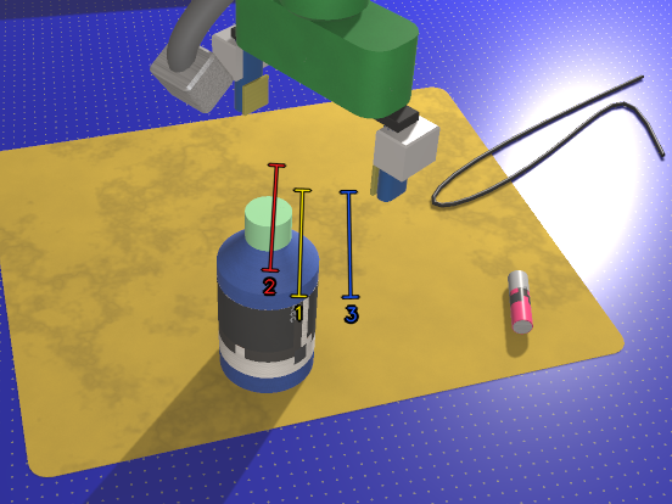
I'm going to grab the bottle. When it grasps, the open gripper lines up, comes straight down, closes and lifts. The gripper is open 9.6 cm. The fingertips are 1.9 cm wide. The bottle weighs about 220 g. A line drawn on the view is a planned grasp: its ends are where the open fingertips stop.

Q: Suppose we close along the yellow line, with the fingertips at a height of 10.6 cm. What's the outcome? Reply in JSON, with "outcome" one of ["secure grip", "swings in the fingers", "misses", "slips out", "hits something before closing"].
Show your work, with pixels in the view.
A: Open fingertips: (299, 296) and (302, 190)
Way in: clear.
The fingers overlap it by 2.1 cm from their tips.
They meet a corner or a slope.
That's too steep for friction to hold.
Answer: {"outcome": "slips out"}
